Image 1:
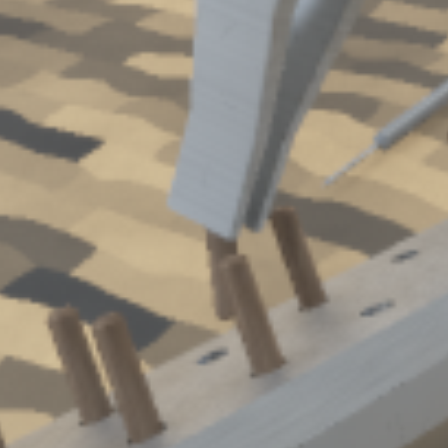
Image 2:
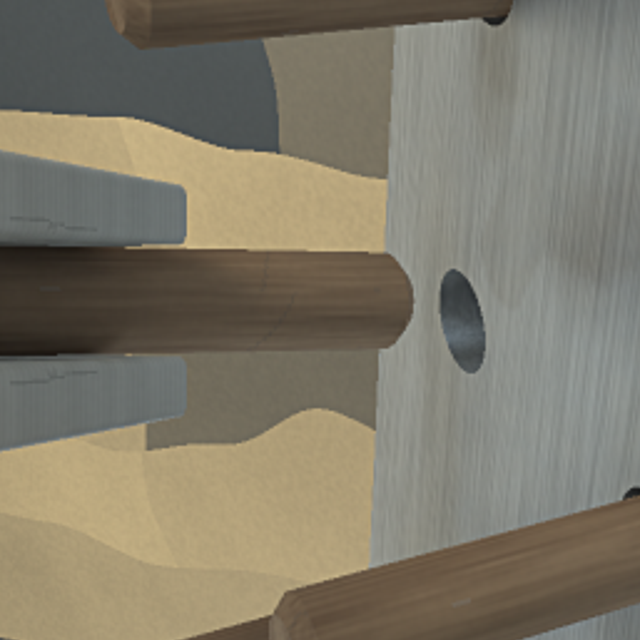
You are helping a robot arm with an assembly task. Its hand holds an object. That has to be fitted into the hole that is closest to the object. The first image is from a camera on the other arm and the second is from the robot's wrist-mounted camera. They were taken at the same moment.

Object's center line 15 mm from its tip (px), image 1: (223, 260)
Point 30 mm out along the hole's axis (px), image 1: (173, 249)
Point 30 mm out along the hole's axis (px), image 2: (99, 392)
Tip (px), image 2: (397, 300)
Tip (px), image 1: (230, 317)
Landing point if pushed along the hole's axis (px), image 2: (490, 283)

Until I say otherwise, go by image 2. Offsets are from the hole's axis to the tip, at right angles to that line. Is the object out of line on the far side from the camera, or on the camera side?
On the camera side, 8 mm.

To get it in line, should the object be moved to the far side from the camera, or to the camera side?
To the far side from the camera, 8 mm.
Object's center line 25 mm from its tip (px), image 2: (81, 300)
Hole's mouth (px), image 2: (461, 321)

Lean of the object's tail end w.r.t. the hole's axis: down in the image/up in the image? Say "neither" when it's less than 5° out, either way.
Up

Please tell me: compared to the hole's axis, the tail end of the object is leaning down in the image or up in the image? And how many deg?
Up, 9.3°
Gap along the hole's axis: 8 mm
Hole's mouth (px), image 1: (212, 356)

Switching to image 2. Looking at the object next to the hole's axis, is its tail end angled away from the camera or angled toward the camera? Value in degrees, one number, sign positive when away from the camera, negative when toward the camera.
-9.7

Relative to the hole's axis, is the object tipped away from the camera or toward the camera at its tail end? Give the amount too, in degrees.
Toward, 9.7°
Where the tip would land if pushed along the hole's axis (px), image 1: (240, 347)

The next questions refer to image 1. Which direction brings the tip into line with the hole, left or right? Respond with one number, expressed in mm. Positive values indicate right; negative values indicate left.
-8

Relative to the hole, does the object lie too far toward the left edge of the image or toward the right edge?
It lies too far toward the right edge.
